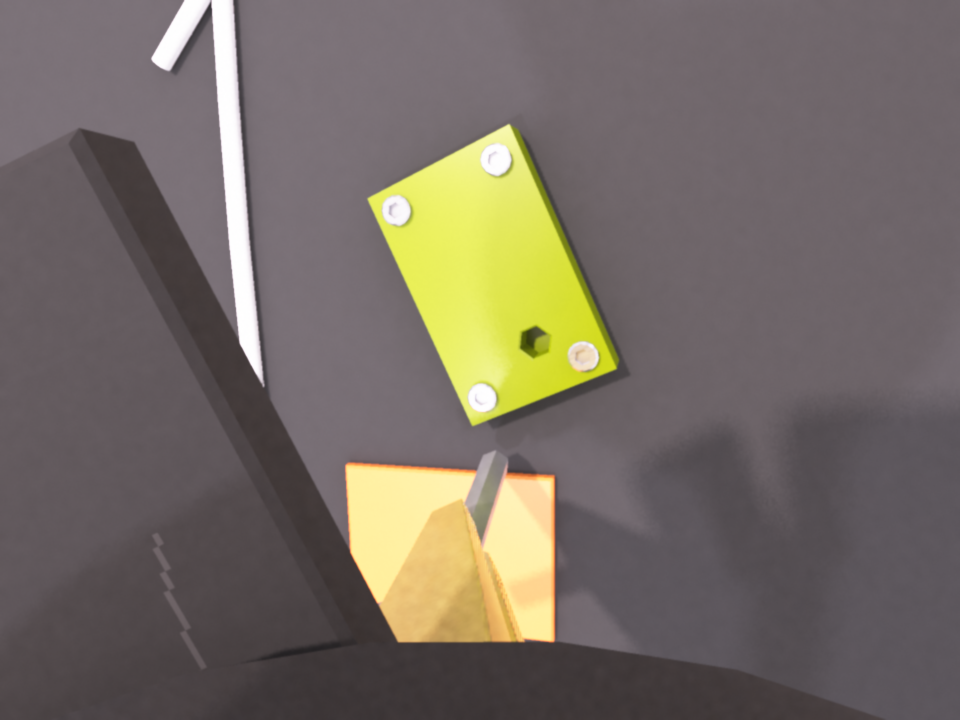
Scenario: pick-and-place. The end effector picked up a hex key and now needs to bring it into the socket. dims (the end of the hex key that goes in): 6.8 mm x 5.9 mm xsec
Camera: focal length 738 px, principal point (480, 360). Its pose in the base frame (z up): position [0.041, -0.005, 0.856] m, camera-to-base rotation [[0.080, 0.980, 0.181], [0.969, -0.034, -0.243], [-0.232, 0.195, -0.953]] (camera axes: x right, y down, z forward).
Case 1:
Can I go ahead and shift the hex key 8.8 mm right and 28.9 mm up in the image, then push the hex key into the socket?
No. Swing the hex key's rear end 4 degrees left and 3 degrees up in the image, pivoting on its tip. Then make that move, and slide it straight in.
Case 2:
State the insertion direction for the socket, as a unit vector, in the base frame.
[0.00, 0.00, -1.00]
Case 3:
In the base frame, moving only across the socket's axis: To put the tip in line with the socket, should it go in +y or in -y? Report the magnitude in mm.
+y, 11.2 mm
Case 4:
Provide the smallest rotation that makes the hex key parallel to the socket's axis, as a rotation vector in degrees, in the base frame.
[4, -4, 0]
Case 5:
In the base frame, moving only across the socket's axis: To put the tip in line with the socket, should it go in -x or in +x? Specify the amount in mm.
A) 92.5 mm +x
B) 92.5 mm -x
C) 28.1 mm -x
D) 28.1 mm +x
C
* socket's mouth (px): (534, 342)
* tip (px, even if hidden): (495, 462)
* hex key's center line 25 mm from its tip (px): (478, 510)
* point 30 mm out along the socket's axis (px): (508, 370)
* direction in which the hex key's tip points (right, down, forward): [0.16, -0.25, 0.95]
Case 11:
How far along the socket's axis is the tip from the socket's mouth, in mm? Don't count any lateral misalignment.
Hard to tell when looking along the axis: probably 0 to 11 mm. A look from the side would settle it.
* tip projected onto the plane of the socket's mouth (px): (495, 462)
